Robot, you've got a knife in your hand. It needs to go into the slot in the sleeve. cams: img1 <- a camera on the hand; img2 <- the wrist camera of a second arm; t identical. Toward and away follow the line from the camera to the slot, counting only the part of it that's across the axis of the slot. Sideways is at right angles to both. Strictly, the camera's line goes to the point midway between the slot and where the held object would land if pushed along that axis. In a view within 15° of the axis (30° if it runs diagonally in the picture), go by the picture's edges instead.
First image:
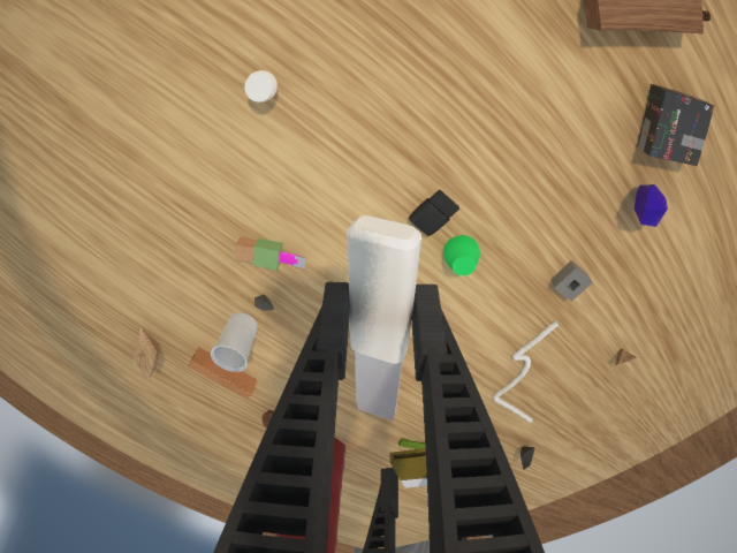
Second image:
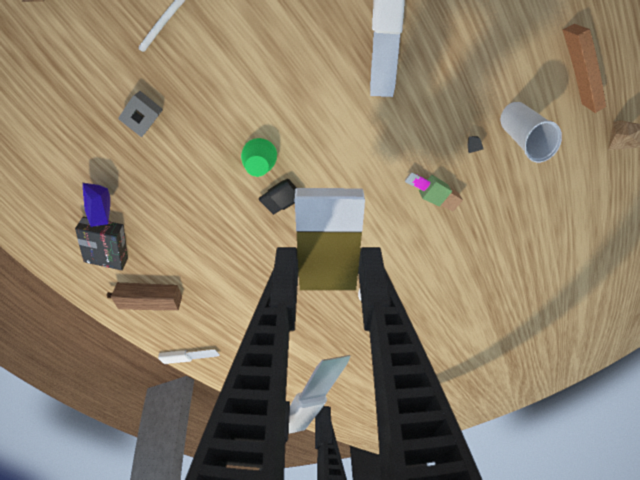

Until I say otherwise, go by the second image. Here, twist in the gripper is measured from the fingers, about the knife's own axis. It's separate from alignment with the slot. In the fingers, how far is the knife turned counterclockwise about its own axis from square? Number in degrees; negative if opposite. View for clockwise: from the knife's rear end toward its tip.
-21

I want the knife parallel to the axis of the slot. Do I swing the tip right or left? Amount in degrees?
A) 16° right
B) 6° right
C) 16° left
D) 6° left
C

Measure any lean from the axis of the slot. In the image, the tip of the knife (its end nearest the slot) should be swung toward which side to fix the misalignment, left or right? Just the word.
left

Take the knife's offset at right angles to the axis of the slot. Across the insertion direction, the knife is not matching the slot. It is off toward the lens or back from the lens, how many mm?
Toward the lens, 2 mm.

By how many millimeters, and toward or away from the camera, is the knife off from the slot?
2 mm toward the camera.

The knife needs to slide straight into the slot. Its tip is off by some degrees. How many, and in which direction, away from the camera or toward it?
3 degrees, away from the camera.

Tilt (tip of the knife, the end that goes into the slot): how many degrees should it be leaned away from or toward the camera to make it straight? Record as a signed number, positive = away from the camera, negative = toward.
-3°

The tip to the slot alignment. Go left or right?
left

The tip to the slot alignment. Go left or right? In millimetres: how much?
left, 6 mm

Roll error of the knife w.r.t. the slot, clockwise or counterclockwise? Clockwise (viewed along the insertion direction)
clockwise

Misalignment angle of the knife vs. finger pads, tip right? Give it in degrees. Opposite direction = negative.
0
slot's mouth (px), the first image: (409, 455)
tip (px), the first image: (375, 414)
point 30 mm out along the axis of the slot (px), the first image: (398, 432)
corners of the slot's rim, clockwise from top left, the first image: (393, 455), (426, 450), (426, 455), (393, 459)
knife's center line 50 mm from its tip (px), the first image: (378, 350)
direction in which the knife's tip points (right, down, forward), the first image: [-0.01, 0.75, 0.66]
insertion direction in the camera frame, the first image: [0.27, 0.75, 0.61]
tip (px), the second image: (336, 357)
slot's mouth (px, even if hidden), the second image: (327, 284)
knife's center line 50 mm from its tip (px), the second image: (312, 396)
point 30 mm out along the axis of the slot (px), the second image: (326, 326)
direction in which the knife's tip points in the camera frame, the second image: [0.28, -0.76, -0.58]
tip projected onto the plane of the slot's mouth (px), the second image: (341, 288)
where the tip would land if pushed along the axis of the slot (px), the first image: (400, 460)

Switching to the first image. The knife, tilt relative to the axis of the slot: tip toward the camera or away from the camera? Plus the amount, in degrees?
away, 8°

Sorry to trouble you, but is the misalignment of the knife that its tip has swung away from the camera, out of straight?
Yes
